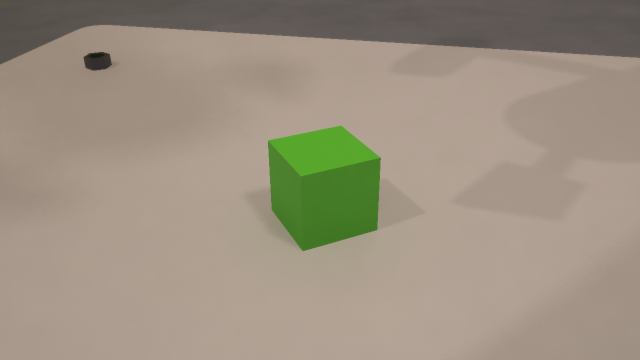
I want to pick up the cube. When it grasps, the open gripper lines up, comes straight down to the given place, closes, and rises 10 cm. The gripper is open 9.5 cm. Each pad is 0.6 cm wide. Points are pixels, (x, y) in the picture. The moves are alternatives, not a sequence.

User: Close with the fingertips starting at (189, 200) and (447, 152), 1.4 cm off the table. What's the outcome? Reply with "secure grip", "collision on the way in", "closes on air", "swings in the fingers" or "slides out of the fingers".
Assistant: secure grip

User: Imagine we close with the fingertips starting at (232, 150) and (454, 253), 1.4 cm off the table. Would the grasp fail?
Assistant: No

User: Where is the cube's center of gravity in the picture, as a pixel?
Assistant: (322, 185)

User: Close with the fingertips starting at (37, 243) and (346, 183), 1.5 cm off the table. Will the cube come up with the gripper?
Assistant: No.

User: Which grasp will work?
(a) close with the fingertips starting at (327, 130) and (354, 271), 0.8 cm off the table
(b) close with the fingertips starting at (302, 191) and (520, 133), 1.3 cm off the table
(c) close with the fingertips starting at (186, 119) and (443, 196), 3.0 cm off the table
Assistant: (a)

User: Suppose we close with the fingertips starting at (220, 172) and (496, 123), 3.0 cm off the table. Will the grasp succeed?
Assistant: No

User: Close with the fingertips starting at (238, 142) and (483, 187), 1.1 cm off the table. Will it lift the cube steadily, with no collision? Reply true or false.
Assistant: false

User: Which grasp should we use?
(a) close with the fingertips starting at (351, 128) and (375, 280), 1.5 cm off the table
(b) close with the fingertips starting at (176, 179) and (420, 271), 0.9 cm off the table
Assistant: (a)

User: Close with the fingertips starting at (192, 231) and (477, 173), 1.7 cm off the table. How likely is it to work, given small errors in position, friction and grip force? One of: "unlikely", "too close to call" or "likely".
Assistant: too close to call
